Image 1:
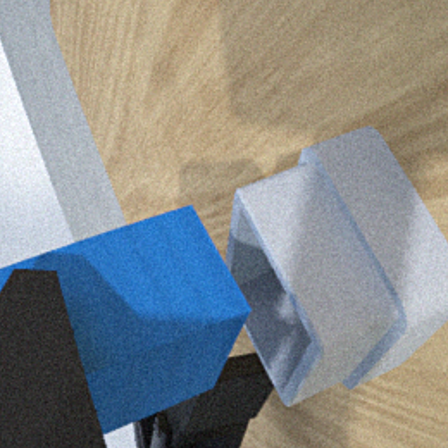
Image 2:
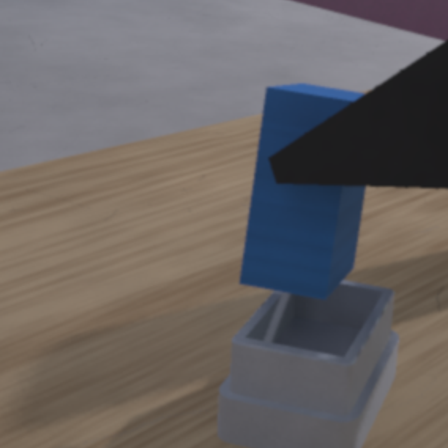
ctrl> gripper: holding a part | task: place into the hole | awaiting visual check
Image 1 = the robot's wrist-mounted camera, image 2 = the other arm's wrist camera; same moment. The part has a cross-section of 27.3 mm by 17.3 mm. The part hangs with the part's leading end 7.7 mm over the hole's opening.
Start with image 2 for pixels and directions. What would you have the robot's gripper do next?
Tilt the part's tail end 4° left and 10° toward the camera, pivoting on its leading end. Turn it 4° clockwise, as seen from its tail end. Shift the part 0.0045 m right and 0.0016 m toward the camera. Then slide it straight in.

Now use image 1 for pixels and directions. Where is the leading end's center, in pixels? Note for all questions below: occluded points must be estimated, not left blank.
(202, 303)

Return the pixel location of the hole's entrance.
(263, 311)

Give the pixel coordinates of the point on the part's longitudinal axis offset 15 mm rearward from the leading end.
(109, 339)

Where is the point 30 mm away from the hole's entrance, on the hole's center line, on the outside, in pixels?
(76, 395)

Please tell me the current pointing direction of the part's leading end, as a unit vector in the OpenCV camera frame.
[0.81, -0.35, 0.47]

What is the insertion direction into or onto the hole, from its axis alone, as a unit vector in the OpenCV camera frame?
[0.87, -0.40, 0.29]

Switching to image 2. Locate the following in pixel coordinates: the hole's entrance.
(319, 313)

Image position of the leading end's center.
(300, 275)

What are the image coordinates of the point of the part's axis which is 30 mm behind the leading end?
(320, 134)

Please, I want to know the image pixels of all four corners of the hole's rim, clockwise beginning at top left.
(297, 275), (384, 291), (344, 357), (244, 337)

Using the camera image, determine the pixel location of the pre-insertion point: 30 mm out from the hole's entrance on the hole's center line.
(329, 179)

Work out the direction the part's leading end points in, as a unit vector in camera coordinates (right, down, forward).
[-0.15, 0.98, 0.10]

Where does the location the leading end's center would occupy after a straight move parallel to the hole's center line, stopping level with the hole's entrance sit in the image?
(297, 308)

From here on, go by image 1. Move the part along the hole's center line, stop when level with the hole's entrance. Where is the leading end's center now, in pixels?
(249, 283)
